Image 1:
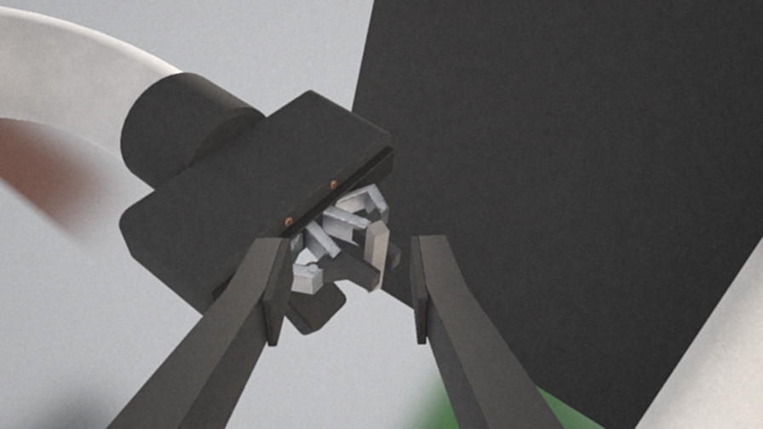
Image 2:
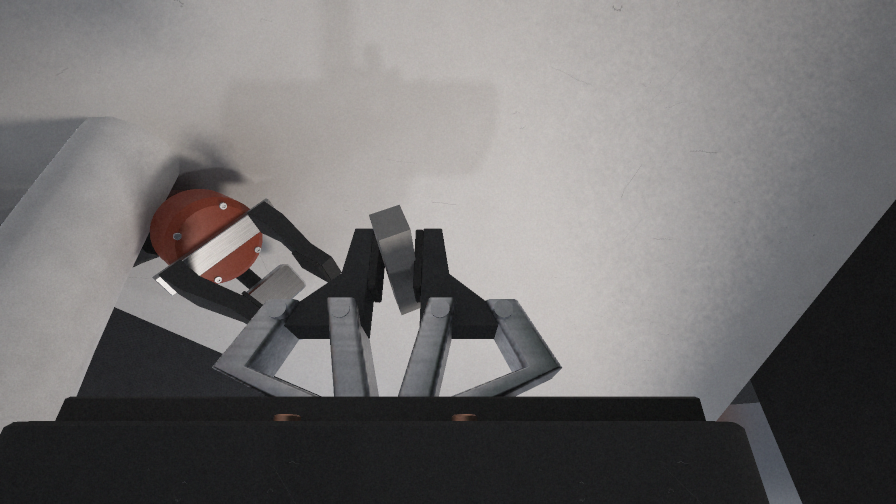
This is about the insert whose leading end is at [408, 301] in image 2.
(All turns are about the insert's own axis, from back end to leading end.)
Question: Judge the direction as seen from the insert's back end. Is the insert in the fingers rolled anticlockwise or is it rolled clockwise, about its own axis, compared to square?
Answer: anticlockwise
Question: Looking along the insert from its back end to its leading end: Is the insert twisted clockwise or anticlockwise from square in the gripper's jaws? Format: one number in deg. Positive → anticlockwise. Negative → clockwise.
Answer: 23
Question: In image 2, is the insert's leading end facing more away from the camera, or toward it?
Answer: away
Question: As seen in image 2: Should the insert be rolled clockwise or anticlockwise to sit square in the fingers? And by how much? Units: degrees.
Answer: clockwise, 23 deg
